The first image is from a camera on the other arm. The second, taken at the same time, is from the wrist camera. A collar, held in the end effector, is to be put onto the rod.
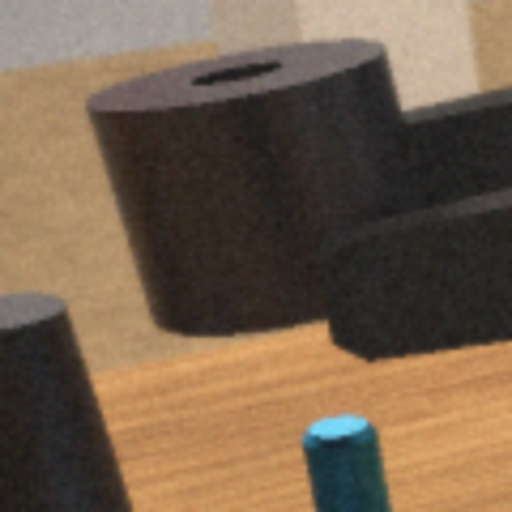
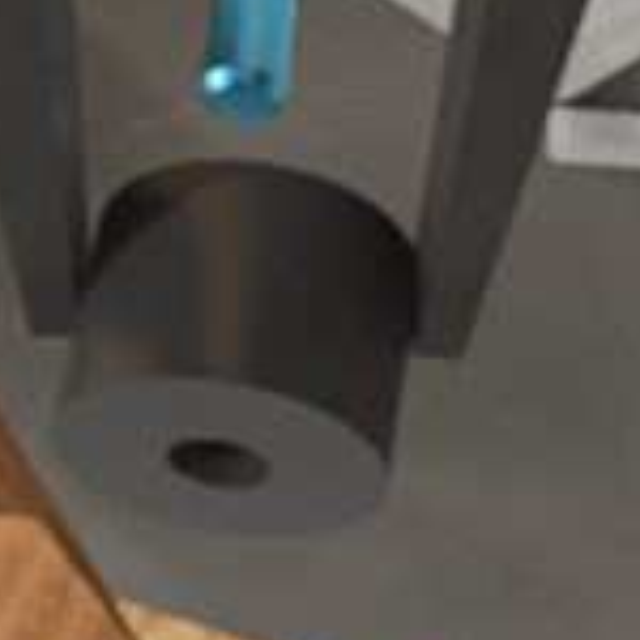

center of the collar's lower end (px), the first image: (298, 291)
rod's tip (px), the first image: (338, 426)
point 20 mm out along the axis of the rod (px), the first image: (304, 241)
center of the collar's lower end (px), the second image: (258, 252)
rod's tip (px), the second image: (242, 102)
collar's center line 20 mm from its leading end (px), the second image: (222, 445)
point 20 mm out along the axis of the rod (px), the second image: (224, 270)
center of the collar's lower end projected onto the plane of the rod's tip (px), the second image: (270, 122)
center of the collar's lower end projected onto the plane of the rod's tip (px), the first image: (326, 439)

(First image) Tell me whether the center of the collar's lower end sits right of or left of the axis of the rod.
left

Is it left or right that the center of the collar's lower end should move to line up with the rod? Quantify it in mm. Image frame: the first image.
right, 1 mm

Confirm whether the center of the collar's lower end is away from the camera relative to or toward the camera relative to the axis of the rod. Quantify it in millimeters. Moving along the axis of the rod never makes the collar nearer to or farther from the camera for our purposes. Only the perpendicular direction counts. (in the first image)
toward, 3 mm

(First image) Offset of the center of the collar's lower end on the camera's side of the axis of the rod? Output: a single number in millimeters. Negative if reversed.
3

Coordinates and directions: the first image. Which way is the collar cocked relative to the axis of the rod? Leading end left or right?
right

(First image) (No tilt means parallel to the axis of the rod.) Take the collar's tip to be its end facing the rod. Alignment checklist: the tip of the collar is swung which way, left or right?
right
